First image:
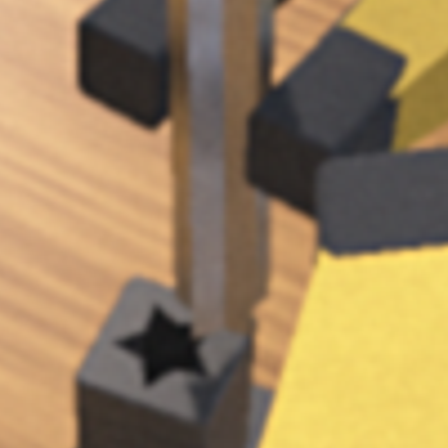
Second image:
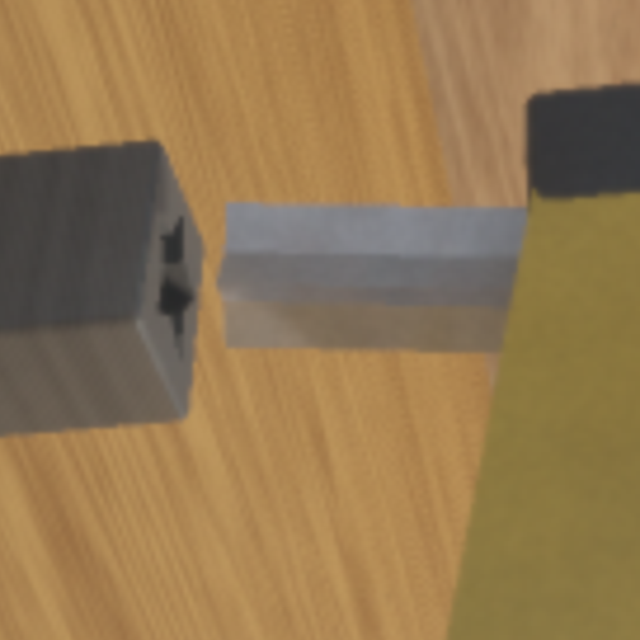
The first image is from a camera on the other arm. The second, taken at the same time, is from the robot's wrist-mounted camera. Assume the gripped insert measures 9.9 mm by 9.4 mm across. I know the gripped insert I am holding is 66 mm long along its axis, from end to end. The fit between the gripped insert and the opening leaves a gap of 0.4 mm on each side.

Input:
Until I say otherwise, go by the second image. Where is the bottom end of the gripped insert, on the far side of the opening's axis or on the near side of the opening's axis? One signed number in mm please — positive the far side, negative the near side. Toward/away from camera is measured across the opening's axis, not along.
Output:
-5.6

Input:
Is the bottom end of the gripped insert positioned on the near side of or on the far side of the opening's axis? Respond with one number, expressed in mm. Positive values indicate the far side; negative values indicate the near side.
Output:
-5.6

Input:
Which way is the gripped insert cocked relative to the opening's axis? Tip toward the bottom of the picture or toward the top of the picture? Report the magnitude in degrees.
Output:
6.2° up

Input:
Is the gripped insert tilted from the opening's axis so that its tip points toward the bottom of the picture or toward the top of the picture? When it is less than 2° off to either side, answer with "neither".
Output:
up

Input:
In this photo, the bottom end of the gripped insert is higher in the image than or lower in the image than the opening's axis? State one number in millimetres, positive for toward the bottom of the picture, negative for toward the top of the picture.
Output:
-0.2

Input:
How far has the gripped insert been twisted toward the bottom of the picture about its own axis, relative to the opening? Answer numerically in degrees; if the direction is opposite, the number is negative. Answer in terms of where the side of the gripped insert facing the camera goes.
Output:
-12.8

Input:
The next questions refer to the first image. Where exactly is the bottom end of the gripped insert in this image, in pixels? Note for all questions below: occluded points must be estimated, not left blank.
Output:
(222, 308)

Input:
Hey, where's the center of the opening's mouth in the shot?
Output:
(167, 346)

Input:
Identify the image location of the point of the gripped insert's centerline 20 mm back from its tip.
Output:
(222, 164)

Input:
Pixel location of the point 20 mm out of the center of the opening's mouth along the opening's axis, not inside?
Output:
(170, 222)

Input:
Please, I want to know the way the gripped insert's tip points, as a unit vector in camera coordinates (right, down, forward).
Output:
[-0.01, 0.78, 0.63]

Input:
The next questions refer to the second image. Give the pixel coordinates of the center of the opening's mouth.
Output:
(175, 278)

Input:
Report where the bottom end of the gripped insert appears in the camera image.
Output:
(230, 270)

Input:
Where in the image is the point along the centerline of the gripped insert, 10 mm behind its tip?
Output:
(369, 273)

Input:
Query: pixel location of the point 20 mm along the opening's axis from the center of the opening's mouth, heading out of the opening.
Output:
(440, 253)

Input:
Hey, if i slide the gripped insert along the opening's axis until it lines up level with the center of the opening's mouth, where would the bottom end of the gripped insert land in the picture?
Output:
(155, 277)

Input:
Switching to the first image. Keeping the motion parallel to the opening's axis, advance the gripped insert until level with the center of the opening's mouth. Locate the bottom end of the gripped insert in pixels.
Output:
(220, 340)

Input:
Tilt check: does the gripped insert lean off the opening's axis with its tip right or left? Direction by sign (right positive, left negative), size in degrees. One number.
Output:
2.3

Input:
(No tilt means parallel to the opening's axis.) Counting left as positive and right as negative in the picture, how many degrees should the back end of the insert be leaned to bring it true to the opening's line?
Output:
-2.3°
